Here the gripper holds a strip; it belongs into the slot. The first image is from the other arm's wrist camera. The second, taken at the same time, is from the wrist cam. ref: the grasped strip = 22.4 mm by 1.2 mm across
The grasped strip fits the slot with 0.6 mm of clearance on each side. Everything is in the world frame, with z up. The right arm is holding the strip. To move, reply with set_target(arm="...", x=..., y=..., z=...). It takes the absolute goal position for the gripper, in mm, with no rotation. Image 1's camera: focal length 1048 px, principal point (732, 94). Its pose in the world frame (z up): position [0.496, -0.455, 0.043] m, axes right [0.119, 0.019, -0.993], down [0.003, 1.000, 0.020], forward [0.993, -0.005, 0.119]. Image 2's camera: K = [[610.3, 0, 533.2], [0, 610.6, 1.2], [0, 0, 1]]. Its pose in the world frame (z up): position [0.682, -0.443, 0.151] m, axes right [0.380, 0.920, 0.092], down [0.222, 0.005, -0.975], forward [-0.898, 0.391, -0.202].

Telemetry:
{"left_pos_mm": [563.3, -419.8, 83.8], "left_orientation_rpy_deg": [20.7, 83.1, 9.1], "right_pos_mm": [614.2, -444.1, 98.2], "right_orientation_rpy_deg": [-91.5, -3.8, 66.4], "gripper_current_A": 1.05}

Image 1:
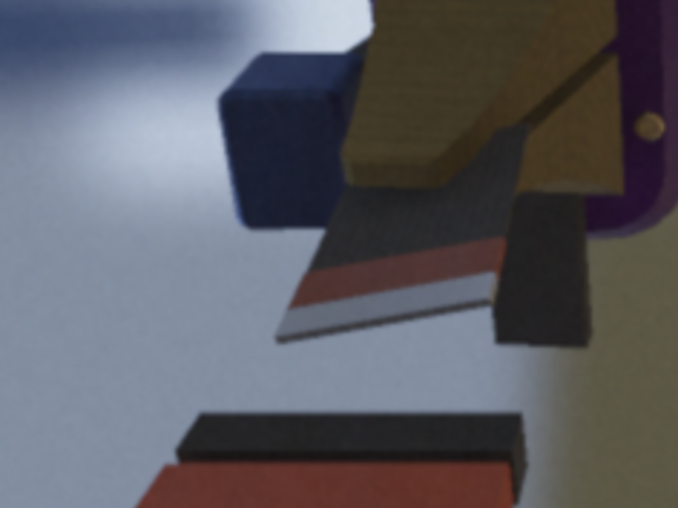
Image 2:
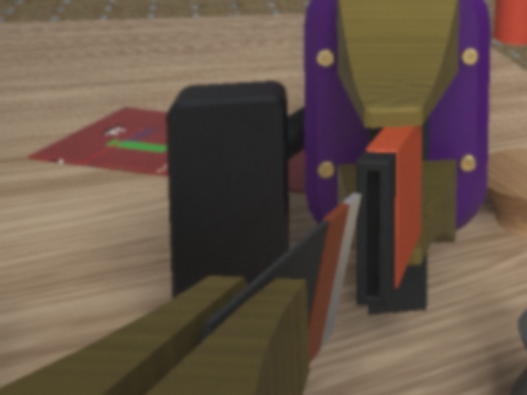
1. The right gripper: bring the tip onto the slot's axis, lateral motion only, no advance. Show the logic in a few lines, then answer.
Now at [614.2, -444.1, 98.2]
Move by [0.4, -0.1, -3.9]
x: 614.2 + 0.4 = 614.6
y: -444.1 - 0.1 = -444.2
z: 98.2 - 3.9 = 94.3
Answer: set_target(arm="right", x=614.6, y=-444.2, z=94.3)
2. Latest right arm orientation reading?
[-91.5, -3.8, 66.4]
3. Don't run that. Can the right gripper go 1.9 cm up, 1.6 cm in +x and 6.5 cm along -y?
set_target(arm="right", x=630.2, y=-509.1, z=117.2)
